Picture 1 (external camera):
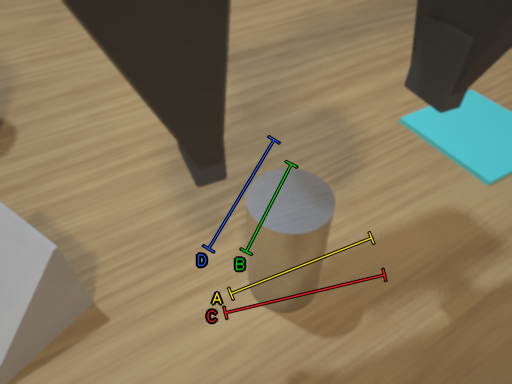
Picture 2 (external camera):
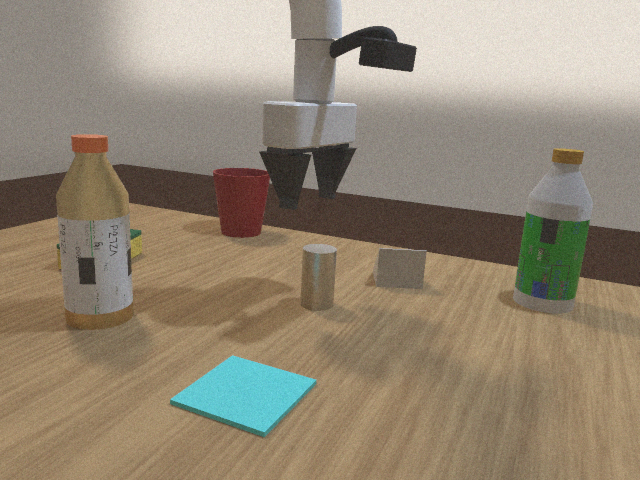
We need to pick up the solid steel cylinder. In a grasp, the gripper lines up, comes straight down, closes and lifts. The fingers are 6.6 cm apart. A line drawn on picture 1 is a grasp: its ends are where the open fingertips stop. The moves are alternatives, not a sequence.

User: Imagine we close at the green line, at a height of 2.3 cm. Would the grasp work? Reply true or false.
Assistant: false

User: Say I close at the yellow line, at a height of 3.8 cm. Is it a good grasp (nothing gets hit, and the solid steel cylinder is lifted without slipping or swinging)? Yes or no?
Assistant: Yes

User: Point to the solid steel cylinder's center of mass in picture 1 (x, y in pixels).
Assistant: (286, 244)
